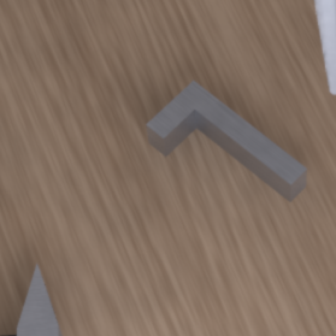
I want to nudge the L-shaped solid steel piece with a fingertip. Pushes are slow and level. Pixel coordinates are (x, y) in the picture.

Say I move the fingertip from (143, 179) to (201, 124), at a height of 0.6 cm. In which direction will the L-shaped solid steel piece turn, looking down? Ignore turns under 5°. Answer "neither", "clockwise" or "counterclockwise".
clockwise
